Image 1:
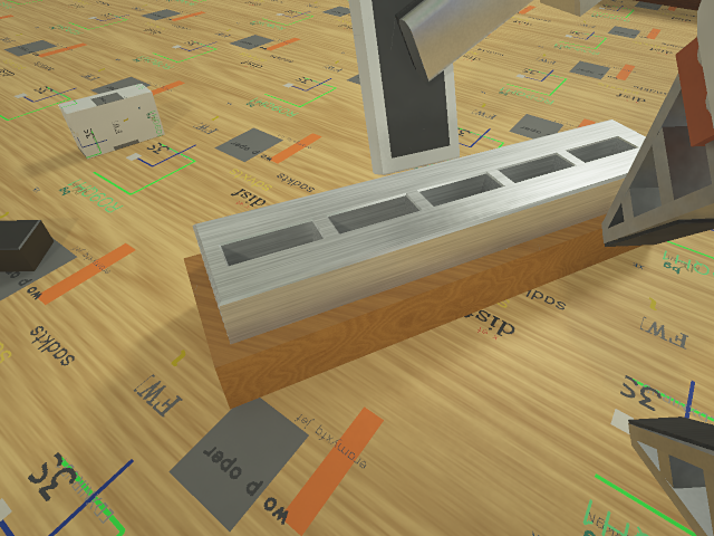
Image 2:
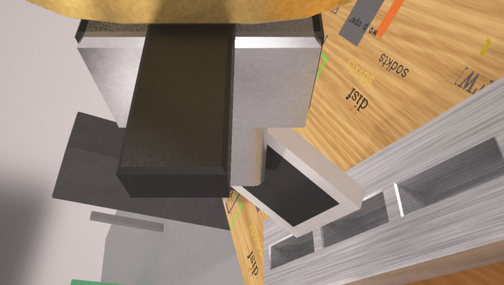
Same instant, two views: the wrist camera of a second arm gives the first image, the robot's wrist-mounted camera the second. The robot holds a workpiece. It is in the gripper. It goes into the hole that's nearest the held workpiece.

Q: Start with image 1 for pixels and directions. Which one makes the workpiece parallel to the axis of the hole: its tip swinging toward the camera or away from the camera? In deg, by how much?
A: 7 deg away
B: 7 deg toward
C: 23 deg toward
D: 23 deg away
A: D
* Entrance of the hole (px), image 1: (374, 212)
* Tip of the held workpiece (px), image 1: (417, 166)
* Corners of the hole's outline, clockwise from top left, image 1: (327, 215), (405, 194), (420, 209), (339, 232)
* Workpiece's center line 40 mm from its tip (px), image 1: (403, 41)
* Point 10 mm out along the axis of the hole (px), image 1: (376, 191)
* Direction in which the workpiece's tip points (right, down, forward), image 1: [0.16, 0.93, 0.34]
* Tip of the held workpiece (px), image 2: (329, 216)
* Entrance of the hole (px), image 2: (350, 221)
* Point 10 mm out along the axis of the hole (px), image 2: (329, 216)
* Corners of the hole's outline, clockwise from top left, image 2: (320, 221), (381, 191), (387, 221), (323, 247)
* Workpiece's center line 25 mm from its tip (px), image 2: (271, 169)
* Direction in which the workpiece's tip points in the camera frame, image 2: [0.77, 0.62, 0.14]
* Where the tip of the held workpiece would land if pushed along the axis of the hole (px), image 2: (376, 227)
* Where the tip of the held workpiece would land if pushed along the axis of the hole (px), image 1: (409, 213)
